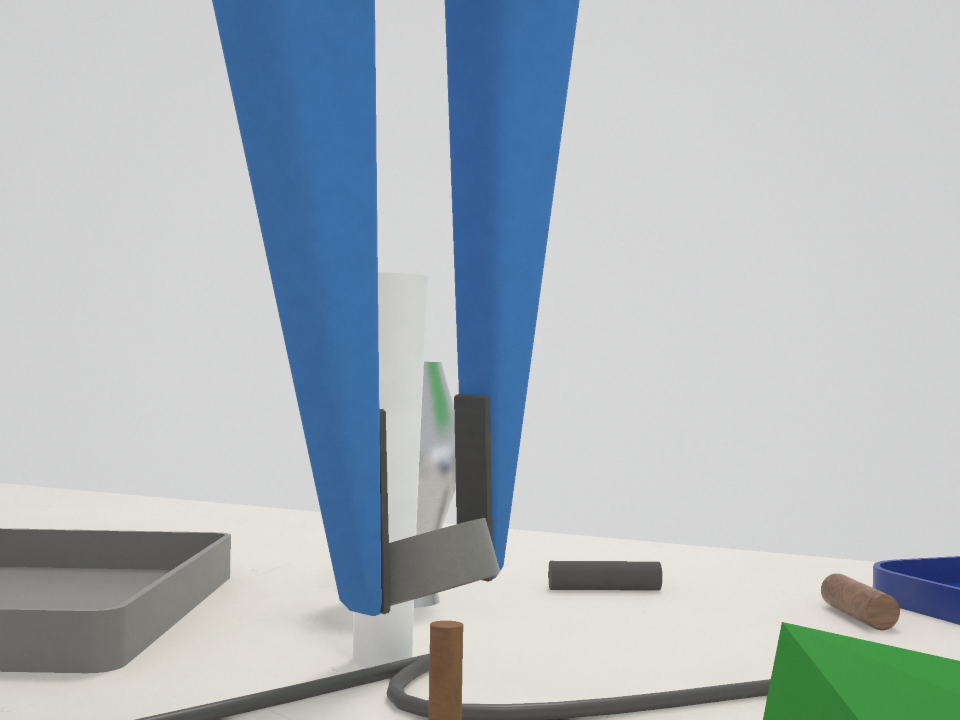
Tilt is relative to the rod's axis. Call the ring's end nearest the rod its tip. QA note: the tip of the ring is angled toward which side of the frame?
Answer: Right

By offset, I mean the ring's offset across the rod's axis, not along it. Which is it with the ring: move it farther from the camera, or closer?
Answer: Move it farther from the camera, 33.8 mm.

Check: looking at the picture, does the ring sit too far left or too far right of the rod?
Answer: Too far left

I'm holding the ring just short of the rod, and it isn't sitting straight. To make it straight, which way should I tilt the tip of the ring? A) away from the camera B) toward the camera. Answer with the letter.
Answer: A

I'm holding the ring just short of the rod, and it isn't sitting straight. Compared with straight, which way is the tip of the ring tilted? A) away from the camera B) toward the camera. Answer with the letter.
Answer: B

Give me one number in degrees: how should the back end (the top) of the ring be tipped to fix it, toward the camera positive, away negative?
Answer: +10°
